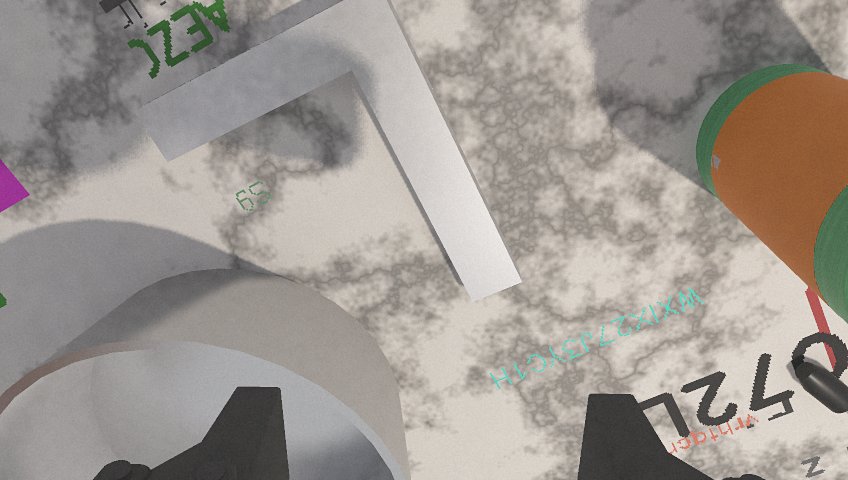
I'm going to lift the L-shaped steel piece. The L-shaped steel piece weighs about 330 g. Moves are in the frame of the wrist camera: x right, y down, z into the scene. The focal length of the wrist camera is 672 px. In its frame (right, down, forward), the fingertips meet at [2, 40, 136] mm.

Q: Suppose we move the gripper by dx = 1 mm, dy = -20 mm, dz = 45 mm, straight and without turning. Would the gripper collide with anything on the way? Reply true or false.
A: false
